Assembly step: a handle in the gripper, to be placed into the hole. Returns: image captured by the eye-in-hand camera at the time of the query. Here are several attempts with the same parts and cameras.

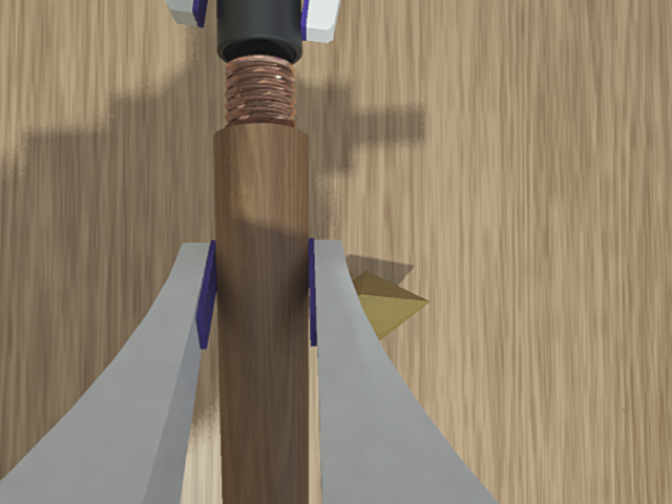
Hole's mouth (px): (260, 54)
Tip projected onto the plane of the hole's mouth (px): (260, 54)
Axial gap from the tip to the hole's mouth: 3 mm

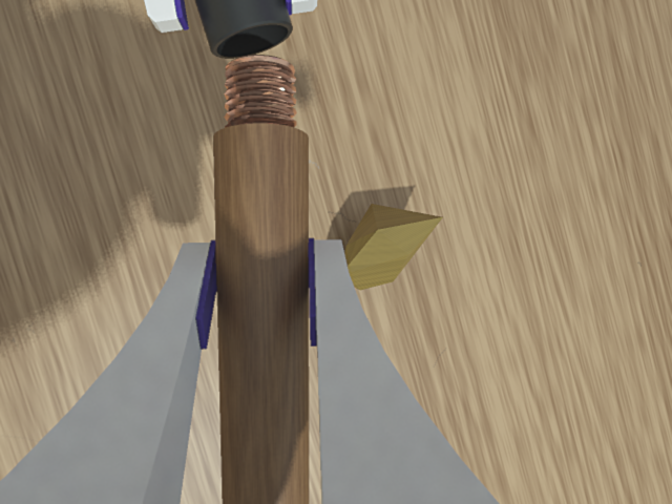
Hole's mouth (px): (252, 41)
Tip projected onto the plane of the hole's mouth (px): (251, 41)
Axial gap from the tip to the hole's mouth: 6 mm

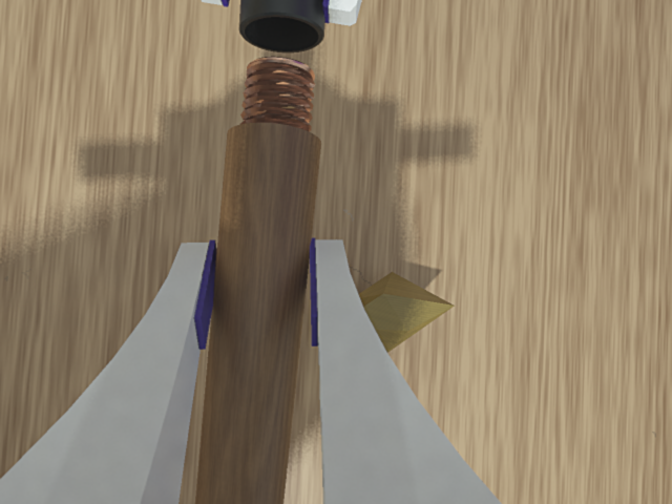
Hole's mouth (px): (281, 35)
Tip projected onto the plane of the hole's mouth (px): (282, 39)
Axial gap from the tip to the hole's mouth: 8 mm

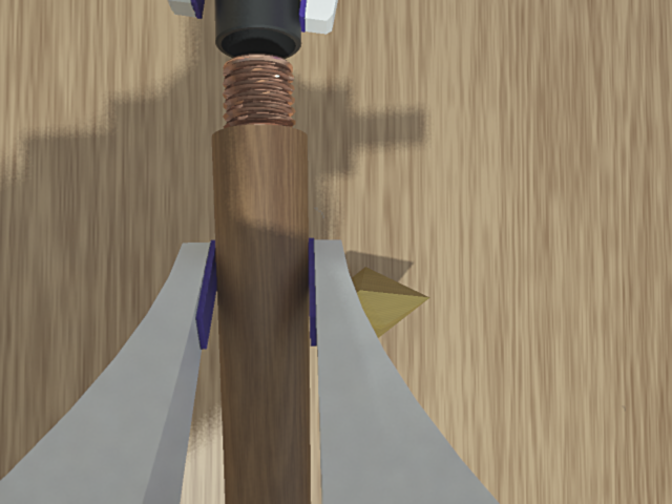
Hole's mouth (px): (258, 45)
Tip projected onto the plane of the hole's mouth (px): (258, 45)
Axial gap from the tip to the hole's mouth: 5 mm

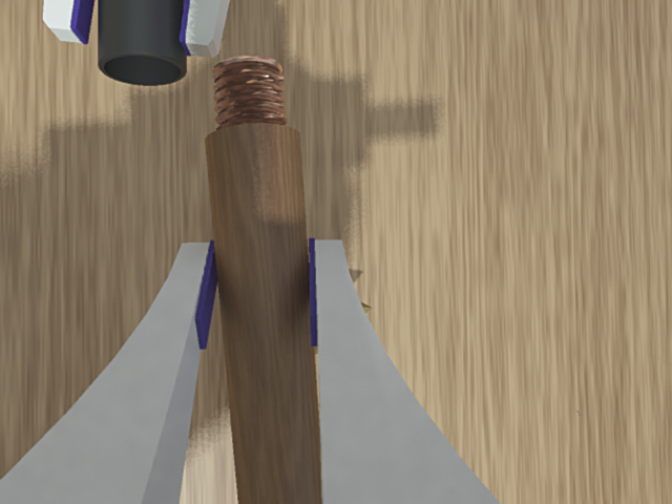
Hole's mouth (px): (143, 70)
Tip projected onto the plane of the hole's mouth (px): (247, 66)
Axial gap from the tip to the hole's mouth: 1 mm

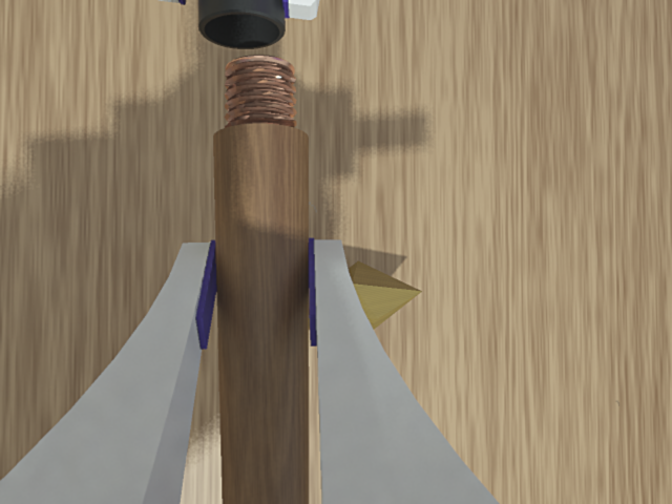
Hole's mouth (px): (242, 31)
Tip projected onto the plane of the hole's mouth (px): (259, 35)
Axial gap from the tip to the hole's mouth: 8 mm

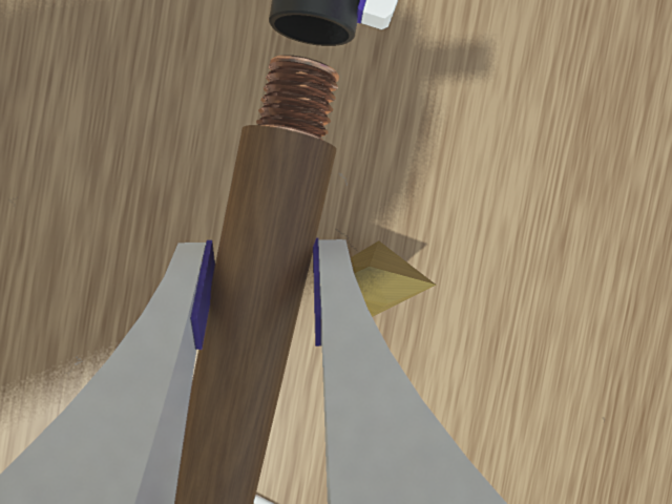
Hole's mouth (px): (311, 30)
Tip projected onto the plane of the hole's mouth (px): (311, 30)
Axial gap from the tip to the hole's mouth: 8 mm

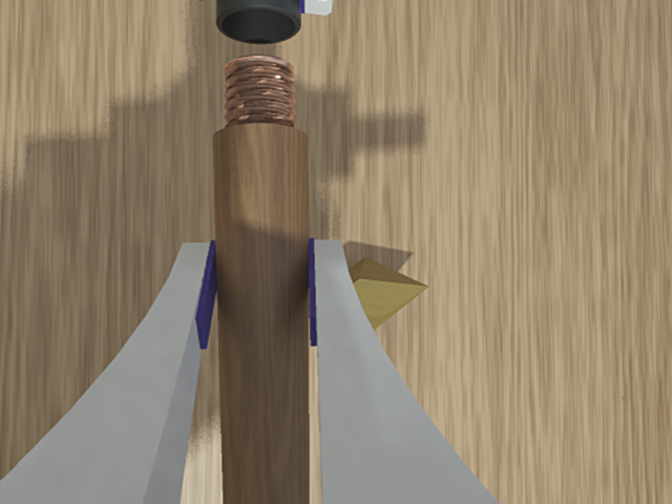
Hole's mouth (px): (258, 26)
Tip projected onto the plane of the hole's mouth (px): (259, 26)
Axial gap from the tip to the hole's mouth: 10 mm
